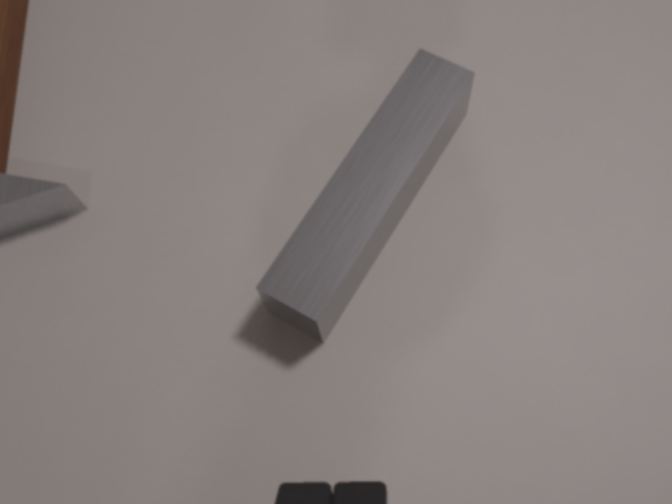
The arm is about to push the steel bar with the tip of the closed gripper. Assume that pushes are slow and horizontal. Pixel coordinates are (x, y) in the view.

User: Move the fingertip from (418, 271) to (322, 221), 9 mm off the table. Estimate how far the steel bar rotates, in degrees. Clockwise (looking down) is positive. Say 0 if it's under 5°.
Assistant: 31
